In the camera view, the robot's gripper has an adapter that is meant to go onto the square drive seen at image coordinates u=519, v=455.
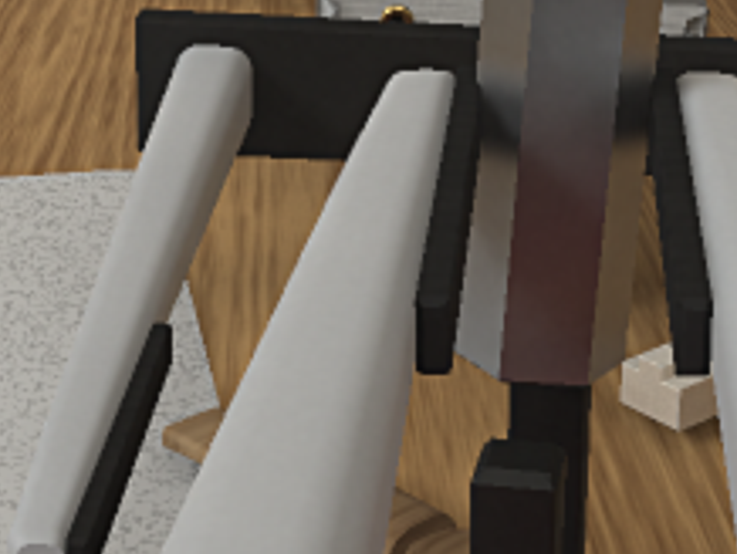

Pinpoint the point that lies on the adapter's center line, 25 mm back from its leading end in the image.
[569, 41]
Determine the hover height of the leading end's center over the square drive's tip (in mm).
4.3 mm
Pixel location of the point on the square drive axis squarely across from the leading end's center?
[520, 403]
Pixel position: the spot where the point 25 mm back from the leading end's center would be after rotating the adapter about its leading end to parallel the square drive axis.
[547, 47]
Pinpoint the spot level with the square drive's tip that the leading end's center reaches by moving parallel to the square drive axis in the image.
[537, 409]
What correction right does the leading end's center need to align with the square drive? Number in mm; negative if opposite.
-1.3
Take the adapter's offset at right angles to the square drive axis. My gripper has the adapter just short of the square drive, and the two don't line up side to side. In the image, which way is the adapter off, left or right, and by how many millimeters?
Right, 1.3 mm
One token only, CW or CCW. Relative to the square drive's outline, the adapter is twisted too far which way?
CCW
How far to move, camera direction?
7.4 mm toward the camera.
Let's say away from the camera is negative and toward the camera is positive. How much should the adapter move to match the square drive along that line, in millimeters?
+7.4 mm
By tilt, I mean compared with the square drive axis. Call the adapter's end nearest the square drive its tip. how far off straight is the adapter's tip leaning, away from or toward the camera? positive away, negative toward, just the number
-5.5°
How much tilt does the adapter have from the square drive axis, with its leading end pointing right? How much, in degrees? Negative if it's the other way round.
-3.6
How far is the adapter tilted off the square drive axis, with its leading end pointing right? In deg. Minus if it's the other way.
-3.6
